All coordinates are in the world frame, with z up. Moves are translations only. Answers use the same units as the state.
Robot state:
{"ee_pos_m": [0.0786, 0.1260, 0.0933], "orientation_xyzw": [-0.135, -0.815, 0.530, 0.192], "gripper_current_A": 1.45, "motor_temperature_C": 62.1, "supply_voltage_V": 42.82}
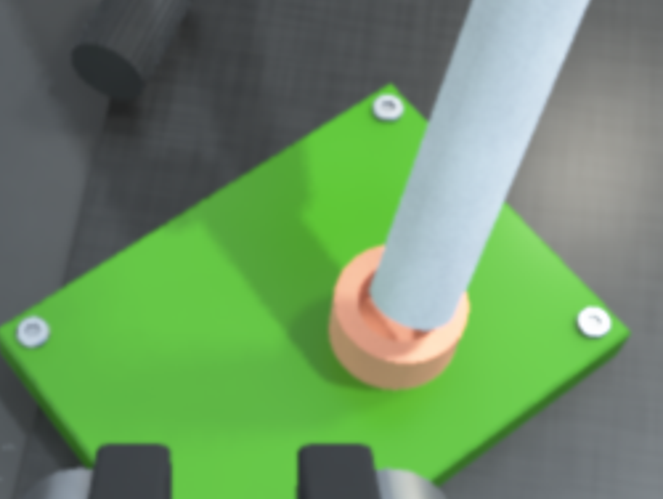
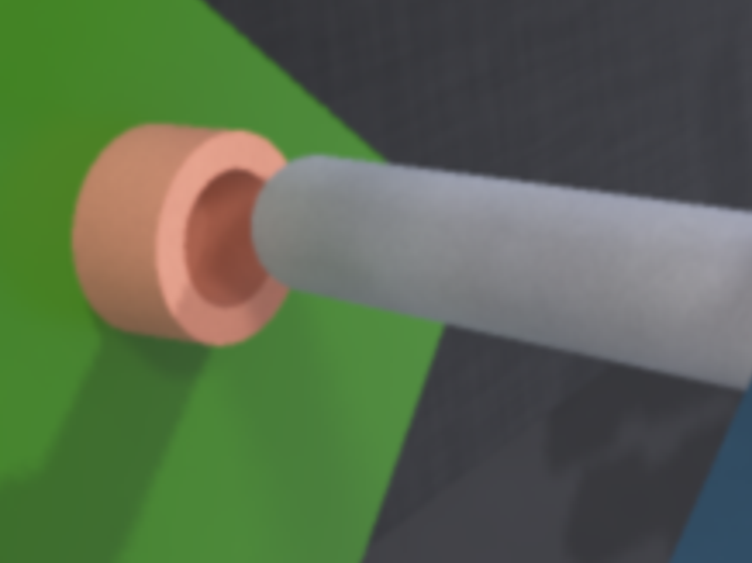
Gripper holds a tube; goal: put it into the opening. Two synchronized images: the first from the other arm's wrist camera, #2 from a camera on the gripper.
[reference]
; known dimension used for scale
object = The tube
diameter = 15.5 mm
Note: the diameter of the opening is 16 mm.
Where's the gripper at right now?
[0.0786, 0.1260, 0.0933]
